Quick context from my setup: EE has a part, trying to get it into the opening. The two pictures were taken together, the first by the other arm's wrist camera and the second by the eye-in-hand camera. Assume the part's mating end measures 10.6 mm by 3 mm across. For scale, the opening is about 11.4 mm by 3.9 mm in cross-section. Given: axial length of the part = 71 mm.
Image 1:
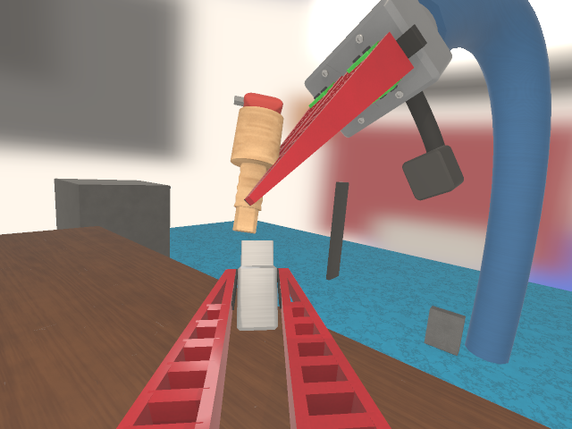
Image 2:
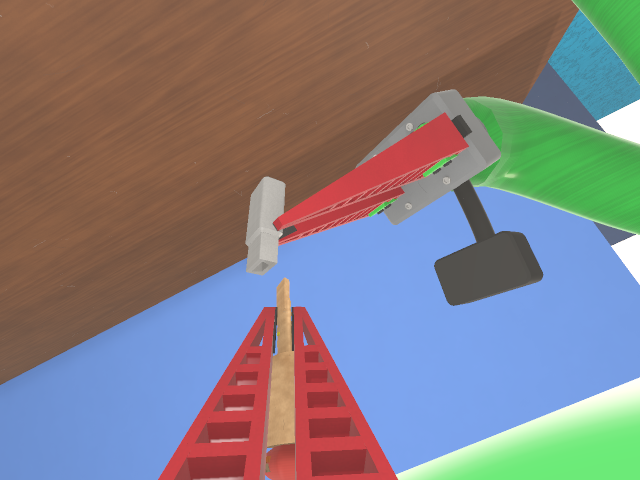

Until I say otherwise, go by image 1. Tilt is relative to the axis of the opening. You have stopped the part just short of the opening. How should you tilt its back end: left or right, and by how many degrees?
Left, 8°

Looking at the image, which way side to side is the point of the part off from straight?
Left

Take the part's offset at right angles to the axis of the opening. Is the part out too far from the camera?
No

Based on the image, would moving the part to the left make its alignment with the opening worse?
Yes

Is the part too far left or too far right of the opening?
left

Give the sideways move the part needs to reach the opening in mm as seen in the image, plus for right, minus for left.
+6.2 mm
